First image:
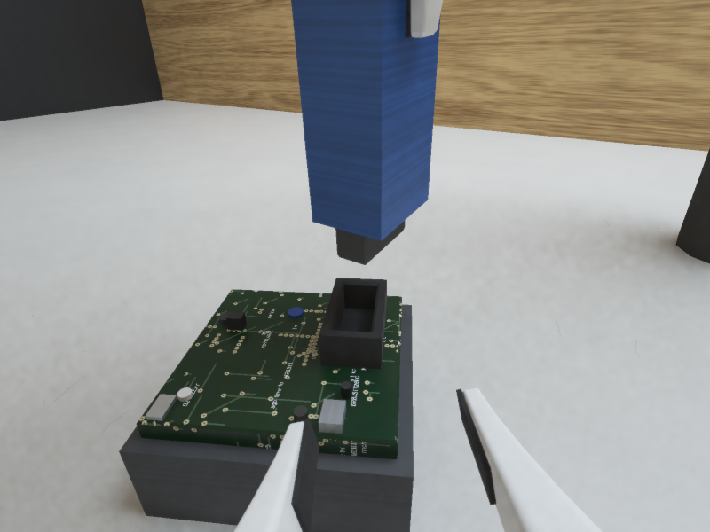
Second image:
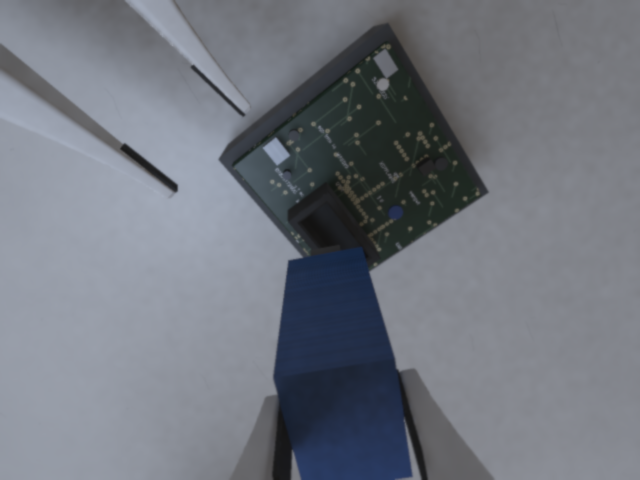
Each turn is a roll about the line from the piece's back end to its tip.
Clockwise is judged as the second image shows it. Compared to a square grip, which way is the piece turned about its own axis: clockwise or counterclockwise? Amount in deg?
2° clockwise
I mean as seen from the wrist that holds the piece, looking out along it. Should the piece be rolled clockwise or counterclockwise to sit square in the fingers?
counterclockwise
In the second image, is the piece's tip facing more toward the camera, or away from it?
away
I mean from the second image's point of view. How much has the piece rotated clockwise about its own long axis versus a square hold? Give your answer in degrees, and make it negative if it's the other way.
+2
